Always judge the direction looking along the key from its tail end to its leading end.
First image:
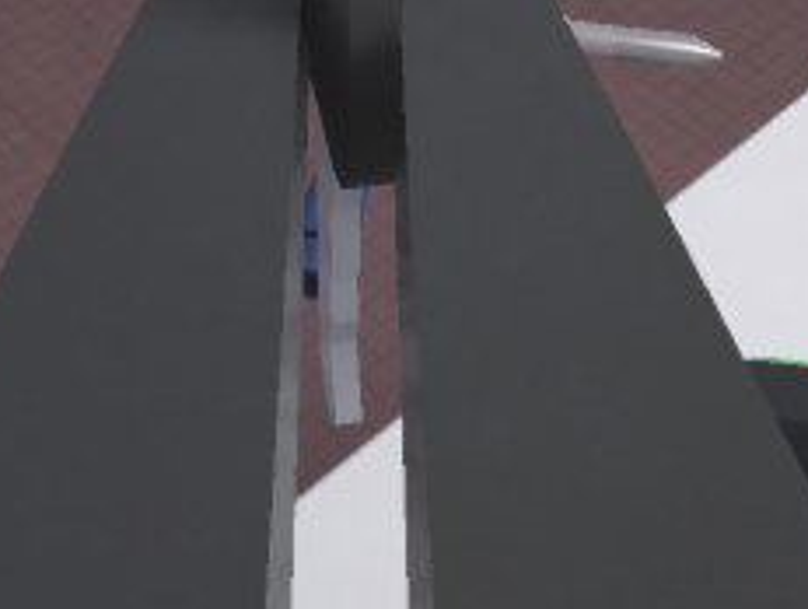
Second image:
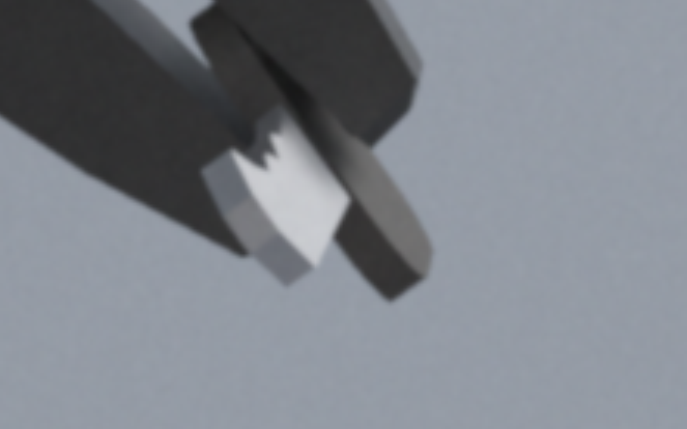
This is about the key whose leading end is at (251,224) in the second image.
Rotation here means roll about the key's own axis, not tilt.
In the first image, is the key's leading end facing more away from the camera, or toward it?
away
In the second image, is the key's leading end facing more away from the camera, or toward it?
toward
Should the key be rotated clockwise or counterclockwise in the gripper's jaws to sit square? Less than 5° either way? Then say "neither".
clockwise
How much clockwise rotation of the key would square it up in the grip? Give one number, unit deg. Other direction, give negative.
10.2
